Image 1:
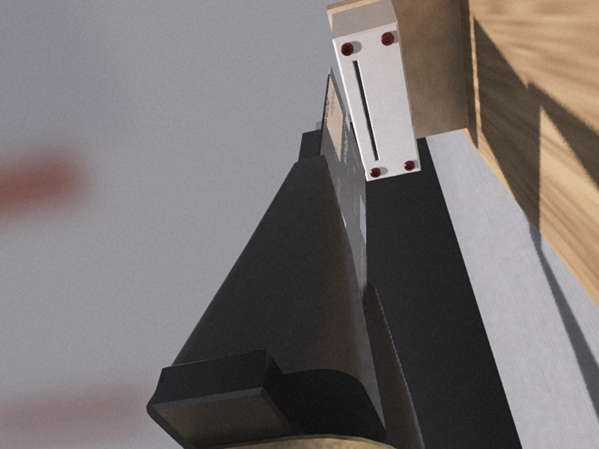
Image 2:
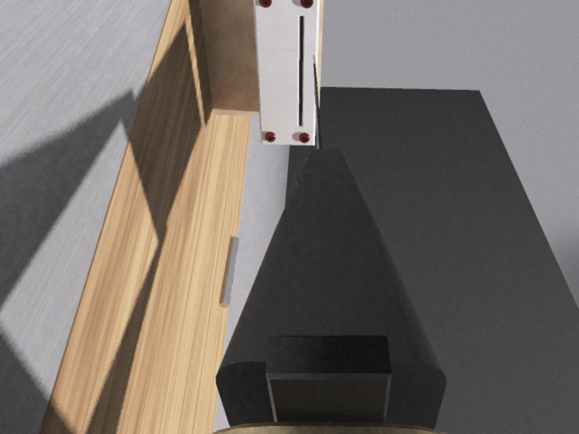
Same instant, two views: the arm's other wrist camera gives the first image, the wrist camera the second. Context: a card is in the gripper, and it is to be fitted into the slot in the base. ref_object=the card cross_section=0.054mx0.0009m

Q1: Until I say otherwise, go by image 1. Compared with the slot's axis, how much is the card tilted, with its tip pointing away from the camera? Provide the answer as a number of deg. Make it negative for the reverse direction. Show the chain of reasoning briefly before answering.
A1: Tip at (348, 122)
50 mm back along its center line: (345, 186)
If it were straight, that would be at (352, 188)
The difference has a component of 2.6 px closer to the camera
At about 2.2 px/mm, that's 2.6 / 2.2 = 1.2 mm
Its tail end leans asin(1.2 / 50) = 1° that way, so its tip points farther from the camera
=> 1
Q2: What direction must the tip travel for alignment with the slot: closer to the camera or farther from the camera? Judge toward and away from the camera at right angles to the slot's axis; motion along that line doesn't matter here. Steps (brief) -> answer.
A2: Image 1: tip at (348, 122), slot at (367, 114)
Image 2: tip at (316, 111), slot at (300, 75)
Let g be the gap along the axis, d the offset away from image 1's camera, and s the offset to the right in image 1
s ≈ -8.9 mm
In image 1 it looks 2.2 mm out along the axis: 0.47 g + 0.88 d + 0.03 s = 2.2
In image 2 it looks 15.3 mm out along the axis: 0.4 g - 0.91 d - 0.06 s = 15.3
Solving: g = 19.5 mm, d = -7.6 mm
=> Farther
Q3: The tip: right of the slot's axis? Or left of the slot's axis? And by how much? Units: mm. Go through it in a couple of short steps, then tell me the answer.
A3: Tip at (348, 122), slot at (367, 114)
Gap along the axis ≈ 19.4 mm
Pushed straight in, it lands at (347, 102)
Its miss has a component of 18.5 px left
Scale that way ≈ 2.09 px/mm
Offset = 18.5 / 2.09 = 8.9 mm
=> 8.9 mm left
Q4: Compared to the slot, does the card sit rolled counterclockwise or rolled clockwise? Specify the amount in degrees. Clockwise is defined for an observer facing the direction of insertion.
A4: 4 deg counterclockwise
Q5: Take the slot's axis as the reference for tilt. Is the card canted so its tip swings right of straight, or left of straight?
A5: Right
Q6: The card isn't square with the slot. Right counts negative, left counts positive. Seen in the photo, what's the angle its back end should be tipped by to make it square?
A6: -3°
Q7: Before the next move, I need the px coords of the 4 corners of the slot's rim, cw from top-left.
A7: (353, 62), (357, 61), (379, 159), (375, 160)
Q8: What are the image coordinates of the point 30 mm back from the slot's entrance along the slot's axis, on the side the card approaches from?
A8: (370, 147)
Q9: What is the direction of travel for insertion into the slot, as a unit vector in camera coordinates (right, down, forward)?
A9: [0.04, -0.64, 0.77]
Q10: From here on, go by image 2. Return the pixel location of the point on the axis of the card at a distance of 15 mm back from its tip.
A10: (317, 129)
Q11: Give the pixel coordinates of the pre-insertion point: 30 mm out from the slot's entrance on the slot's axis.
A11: (298, 104)
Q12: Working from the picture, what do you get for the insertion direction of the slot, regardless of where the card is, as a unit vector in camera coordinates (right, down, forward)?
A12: [0.04, -0.64, 0.77]
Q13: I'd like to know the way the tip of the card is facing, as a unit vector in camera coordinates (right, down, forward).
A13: [0.00, -0.66, 0.75]
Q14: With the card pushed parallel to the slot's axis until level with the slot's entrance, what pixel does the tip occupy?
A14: (316, 92)
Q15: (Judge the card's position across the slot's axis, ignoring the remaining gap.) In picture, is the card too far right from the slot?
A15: Yes
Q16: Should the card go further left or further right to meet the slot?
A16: left
